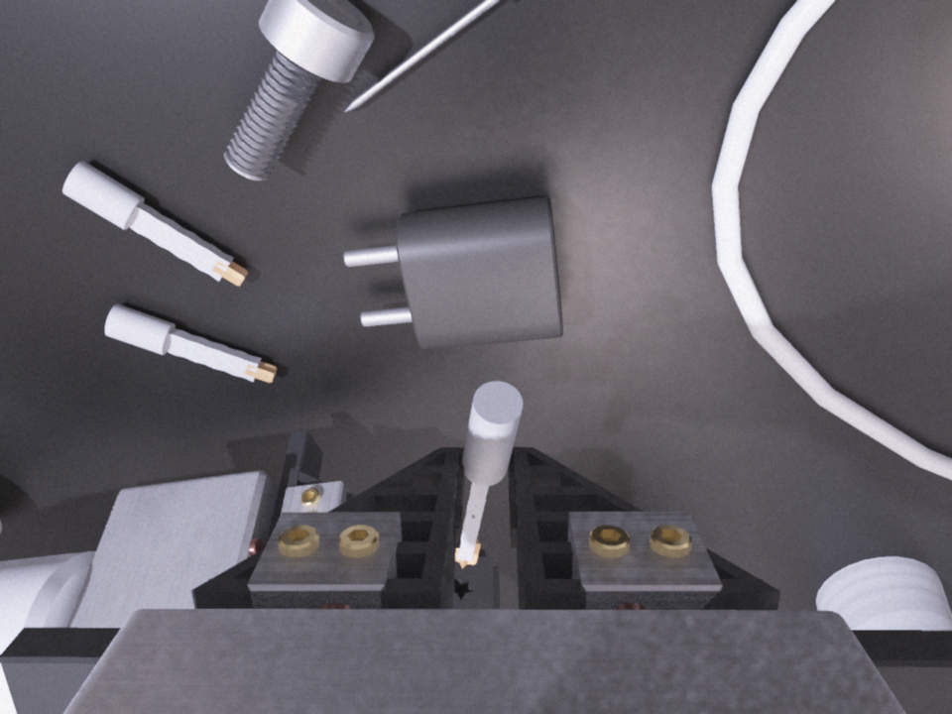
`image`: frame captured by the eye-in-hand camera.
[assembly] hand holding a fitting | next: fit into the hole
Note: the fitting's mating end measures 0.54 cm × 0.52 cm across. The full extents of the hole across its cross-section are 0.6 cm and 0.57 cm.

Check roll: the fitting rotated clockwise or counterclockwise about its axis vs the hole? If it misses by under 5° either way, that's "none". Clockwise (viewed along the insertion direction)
Clockwise

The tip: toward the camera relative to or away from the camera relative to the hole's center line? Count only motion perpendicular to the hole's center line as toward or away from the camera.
Away

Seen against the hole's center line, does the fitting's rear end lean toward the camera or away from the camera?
Away

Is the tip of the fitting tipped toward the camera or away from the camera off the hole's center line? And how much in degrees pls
6° toward
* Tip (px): x=464, y=559
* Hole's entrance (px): x=461, y=587
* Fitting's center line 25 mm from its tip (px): x=479, y=490
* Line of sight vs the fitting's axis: 33°
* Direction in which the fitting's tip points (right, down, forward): [-0.13, 0.74, 0.66]
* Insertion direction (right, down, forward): [0.02, 0.66, 0.75]
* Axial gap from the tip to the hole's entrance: 11 mm
